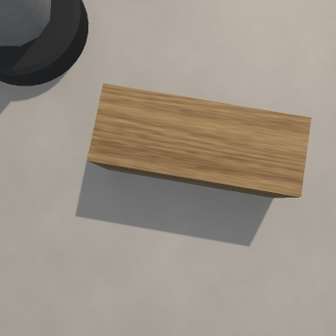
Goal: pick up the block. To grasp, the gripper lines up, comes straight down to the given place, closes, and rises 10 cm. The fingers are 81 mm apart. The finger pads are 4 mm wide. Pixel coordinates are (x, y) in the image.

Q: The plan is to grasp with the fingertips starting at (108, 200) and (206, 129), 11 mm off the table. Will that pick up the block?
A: No.
